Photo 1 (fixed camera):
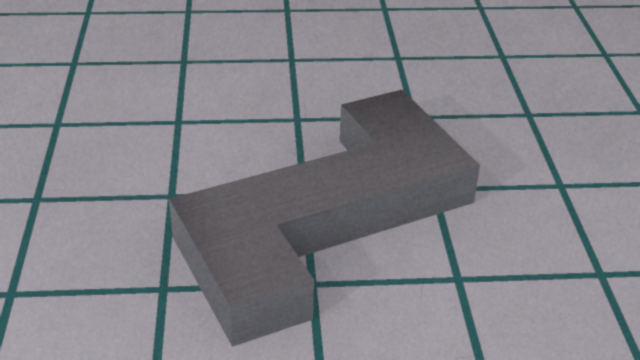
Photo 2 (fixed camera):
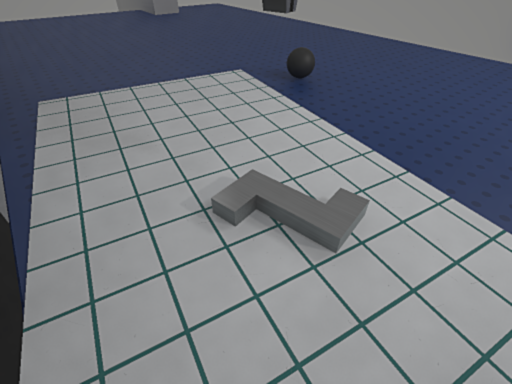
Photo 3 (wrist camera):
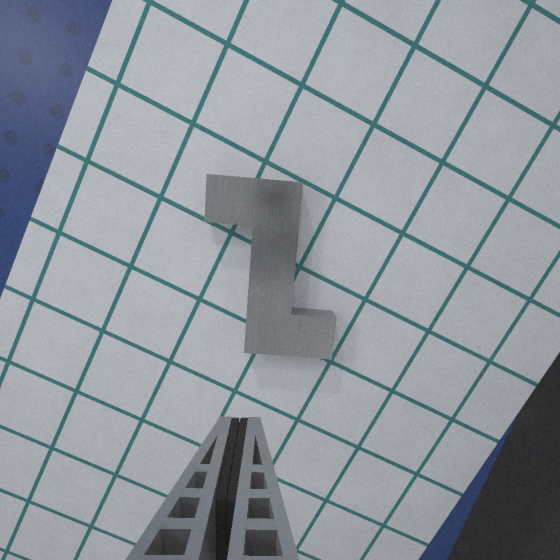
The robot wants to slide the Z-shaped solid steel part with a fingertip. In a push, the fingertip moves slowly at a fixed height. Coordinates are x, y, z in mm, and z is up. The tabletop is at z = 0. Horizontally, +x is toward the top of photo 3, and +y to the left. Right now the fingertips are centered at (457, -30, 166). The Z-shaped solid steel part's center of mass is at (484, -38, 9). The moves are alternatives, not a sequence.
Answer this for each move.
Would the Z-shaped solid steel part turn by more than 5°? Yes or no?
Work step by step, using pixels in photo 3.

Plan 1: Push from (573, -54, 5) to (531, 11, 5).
Center of mass: (272, 268)
Path: (296, 131) to (199, 198)
Looking along the push, its line passes 66 mm right of the center of mass.
Pushing on the right turns it counterclockwise.
Answer: Yes

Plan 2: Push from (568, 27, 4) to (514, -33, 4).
Center of mass: (272, 268)
Path: (172, 140) to (264, 224)
Looking along the push, its line passes 19 mm left of the center of mass.
Pushing on the left turns it clockwise.
Answer: Yes

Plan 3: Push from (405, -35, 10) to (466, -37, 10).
Center of mass: (272, 268)
Path: (268, 377) to (270, 294)
Looking along the push, its line passes 1 mm left of the center of mass.
That leaves almost no lever to turn it.
Answer: No
